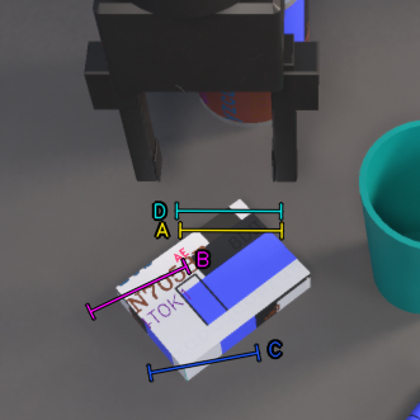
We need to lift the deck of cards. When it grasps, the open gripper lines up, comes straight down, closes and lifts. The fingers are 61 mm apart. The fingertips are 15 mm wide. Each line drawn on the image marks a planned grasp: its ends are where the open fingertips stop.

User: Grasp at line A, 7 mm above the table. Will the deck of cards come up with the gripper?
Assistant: No
